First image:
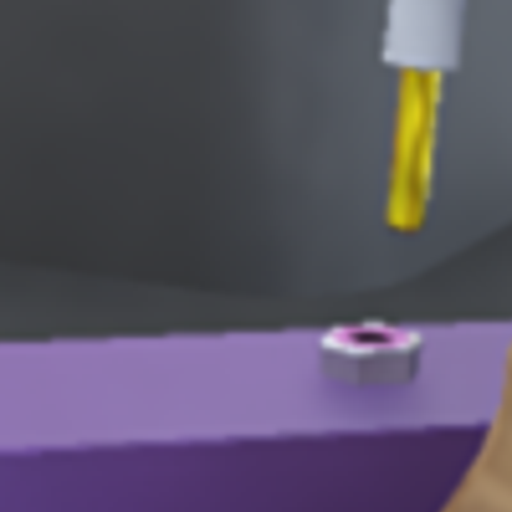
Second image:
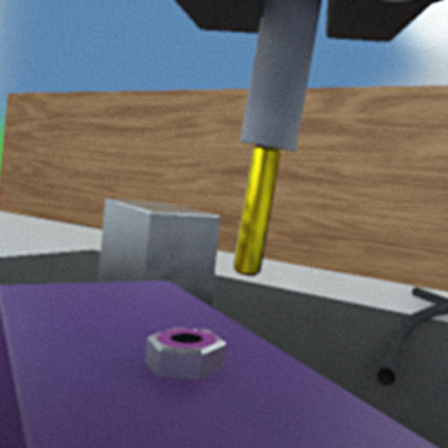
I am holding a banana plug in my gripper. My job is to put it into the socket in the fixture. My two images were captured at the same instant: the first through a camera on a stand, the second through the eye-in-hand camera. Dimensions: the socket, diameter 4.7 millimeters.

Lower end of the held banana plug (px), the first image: x=404, y=229
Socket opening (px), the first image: x=371, y=337
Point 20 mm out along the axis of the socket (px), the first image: x=378, y=153
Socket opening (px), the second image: x=187, y=338
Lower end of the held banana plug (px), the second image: x=246, y=273
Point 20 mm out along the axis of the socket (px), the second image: x=200, y=198
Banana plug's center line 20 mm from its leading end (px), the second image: x=270, y=132
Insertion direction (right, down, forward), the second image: [-0.10, 1.00, 0.00]
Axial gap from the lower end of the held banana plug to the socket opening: 10.1 mm
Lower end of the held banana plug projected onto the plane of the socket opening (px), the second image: x=239, y=345
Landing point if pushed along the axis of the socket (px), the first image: x=400, y=321
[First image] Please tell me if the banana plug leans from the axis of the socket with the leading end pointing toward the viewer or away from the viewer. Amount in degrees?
4 degrees toward
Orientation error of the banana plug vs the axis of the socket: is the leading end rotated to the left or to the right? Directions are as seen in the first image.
Left
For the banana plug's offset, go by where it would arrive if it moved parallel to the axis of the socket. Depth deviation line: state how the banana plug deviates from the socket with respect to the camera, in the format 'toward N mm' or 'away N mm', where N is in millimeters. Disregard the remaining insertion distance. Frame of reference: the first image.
away 7.0 mm
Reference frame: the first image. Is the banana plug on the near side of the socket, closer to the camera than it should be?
No
